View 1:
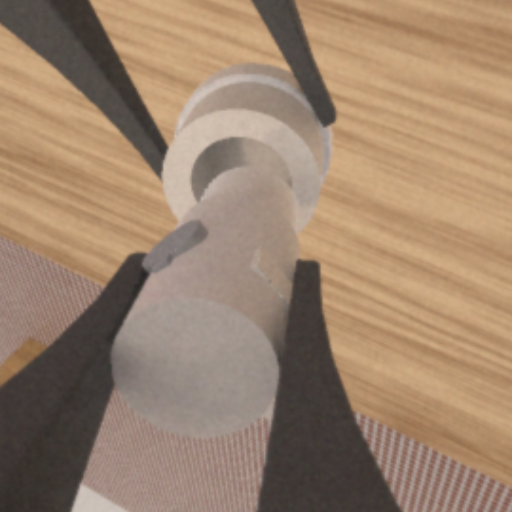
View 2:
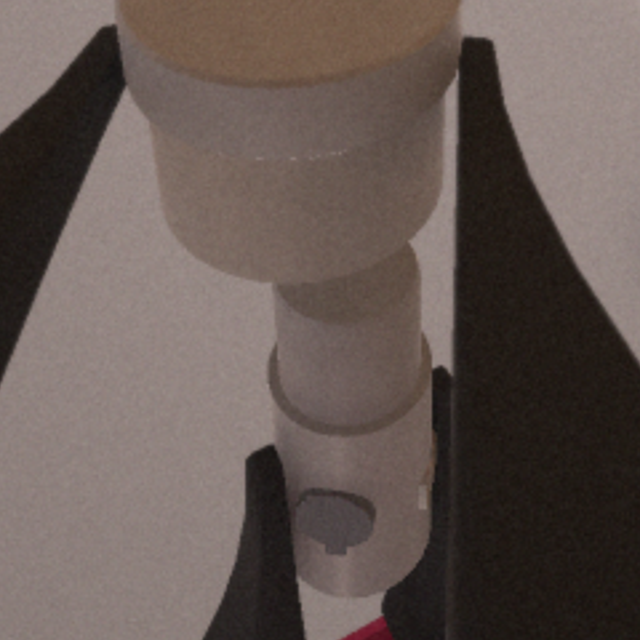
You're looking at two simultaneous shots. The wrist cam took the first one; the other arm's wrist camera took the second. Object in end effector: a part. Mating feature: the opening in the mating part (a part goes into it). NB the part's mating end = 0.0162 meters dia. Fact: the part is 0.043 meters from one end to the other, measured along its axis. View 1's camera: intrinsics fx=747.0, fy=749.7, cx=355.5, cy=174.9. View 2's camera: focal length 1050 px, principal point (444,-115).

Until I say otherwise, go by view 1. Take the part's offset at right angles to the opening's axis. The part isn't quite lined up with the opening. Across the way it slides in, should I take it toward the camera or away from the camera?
away
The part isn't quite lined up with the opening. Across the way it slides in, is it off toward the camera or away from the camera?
toward
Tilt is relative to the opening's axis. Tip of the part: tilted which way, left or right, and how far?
2° to the right
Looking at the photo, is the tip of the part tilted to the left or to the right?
To the right.
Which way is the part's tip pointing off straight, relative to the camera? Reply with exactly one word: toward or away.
away
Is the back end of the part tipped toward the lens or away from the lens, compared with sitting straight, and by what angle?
Toward the lens, 2°
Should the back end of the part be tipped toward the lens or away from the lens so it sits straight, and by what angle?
Away from the lens, 2°
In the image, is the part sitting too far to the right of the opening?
Yes
